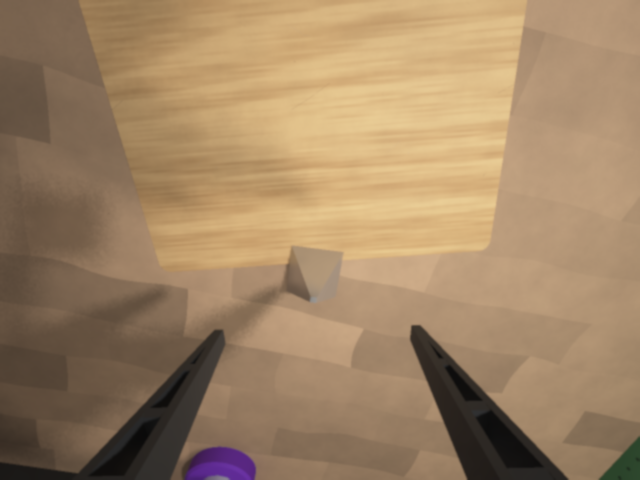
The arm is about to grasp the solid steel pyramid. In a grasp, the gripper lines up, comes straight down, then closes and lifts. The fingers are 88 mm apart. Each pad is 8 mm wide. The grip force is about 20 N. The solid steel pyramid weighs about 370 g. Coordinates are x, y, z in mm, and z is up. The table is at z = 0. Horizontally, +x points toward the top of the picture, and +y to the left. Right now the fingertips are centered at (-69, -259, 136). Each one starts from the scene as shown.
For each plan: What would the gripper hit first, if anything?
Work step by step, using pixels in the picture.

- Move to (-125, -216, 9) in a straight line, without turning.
Path of the gripper's tip: (317, 334) to (274, 293)
Height above the table: 136 mm to 9 mm
After 122 mm, a finger hits the solid steel pyramid at (326, 291).
Answer: The solid steel pyramid

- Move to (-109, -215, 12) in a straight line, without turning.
Path of the gripper's tip: (317, 334) to (272, 281)
Height above the table: 136 mm to 12 mm
After 115 mm, a finger hits the solid steel pyramid at (326, 280).
Answer: The solid steel pyramid
